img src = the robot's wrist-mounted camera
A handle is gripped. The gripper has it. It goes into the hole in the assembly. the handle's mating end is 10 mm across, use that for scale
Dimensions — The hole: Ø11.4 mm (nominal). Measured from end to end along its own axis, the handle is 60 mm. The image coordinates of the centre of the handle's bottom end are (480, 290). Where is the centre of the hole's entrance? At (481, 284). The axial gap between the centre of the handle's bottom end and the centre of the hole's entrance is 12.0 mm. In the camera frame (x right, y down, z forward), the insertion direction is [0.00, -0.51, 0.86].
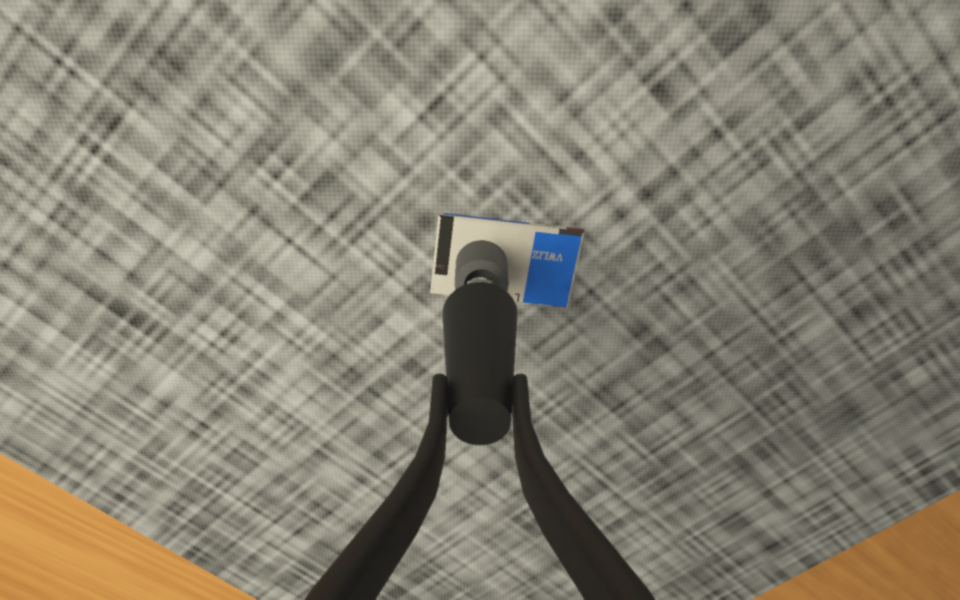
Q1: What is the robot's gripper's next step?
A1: Shift the handle 1 mm to the right and 5 mm away from the viewer. Then slide it straight in.
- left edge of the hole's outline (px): (463, 284)
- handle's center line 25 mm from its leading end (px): (480, 336)
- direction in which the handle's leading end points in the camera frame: [0.00, -0.51, 0.86]
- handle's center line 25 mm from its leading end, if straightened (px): (480, 336)
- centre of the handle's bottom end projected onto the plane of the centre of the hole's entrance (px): (480, 272)
